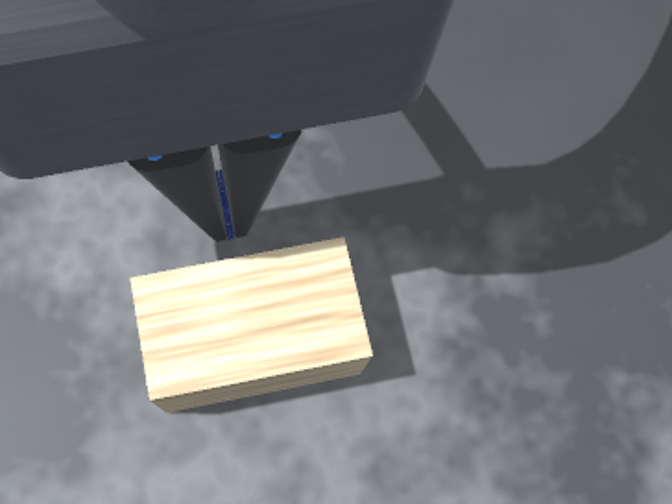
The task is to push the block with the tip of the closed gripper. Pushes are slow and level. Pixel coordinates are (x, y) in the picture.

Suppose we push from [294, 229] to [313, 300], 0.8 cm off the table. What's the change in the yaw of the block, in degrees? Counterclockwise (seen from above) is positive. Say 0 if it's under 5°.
-25

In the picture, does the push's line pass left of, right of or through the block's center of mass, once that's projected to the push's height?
Right of it

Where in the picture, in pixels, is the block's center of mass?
[251, 328]

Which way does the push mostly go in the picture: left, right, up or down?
down
